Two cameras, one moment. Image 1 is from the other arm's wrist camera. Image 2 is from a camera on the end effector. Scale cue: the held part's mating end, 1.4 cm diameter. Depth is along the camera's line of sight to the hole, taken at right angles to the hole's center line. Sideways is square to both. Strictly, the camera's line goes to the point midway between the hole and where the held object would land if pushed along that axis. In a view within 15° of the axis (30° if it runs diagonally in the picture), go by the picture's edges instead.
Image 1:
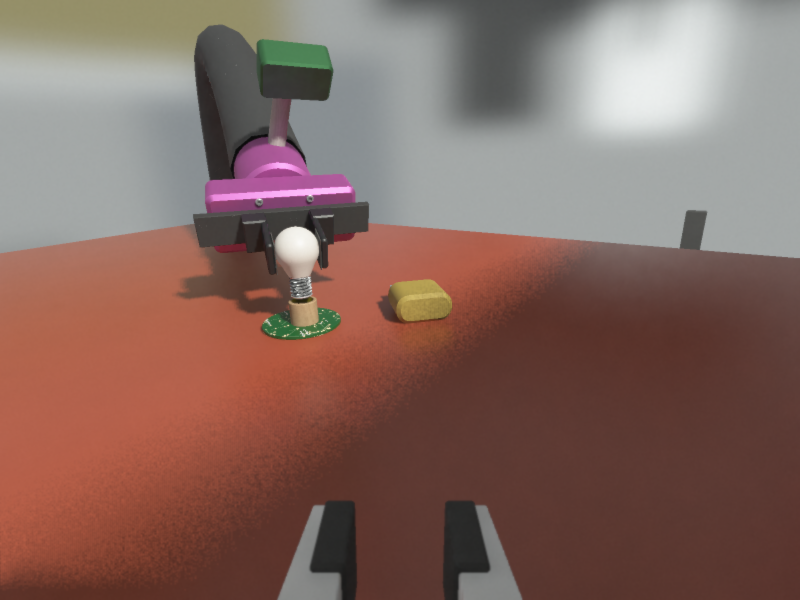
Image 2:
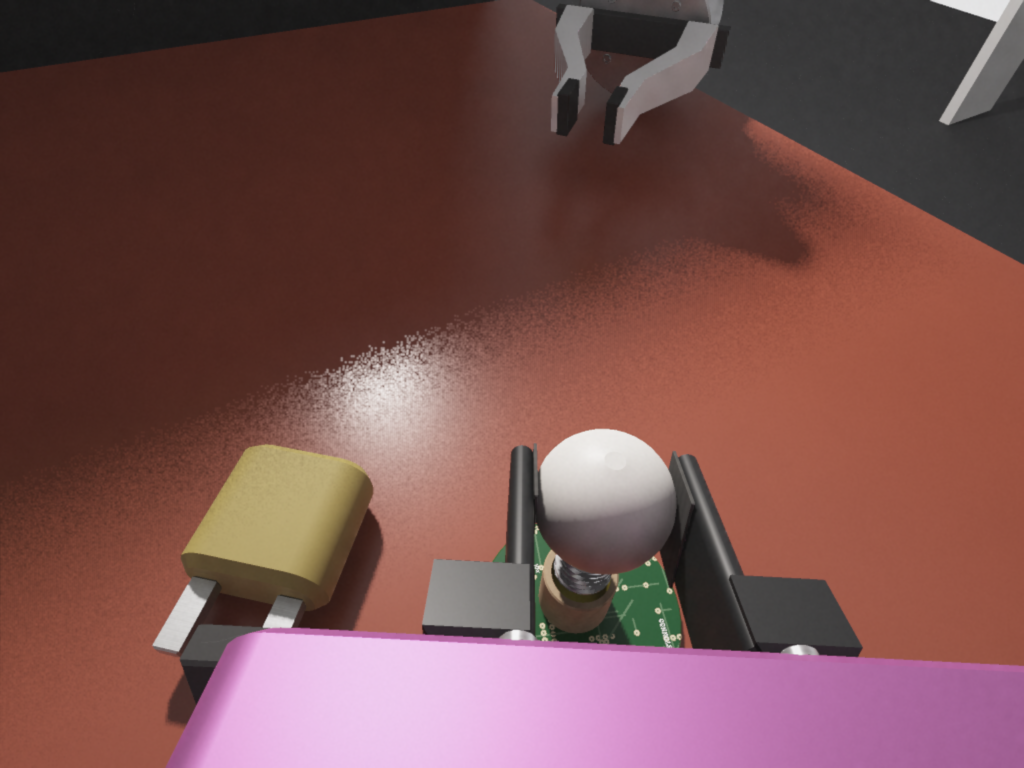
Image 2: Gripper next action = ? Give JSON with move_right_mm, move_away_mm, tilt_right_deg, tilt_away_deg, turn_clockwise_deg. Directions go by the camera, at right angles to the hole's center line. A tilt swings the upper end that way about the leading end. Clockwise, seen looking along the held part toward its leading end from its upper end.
{"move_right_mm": 0.0, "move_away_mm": 0.0, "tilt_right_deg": 0, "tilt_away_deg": 0, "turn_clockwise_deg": 0}
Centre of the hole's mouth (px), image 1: (302, 300)
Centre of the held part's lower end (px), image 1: (302, 295)
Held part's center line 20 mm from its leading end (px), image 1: (298, 265)
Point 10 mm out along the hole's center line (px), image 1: (300, 285)
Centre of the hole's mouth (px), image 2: (581, 572)
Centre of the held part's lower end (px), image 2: (582, 567)
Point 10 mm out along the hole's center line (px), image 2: (586, 554)
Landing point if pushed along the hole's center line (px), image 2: (581, 572)
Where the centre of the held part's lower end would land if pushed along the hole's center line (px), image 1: (302, 300)
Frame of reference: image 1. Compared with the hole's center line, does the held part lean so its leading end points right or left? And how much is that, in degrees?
0°
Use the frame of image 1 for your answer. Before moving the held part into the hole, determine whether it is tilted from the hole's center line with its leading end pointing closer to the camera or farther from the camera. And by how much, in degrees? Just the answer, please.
0°
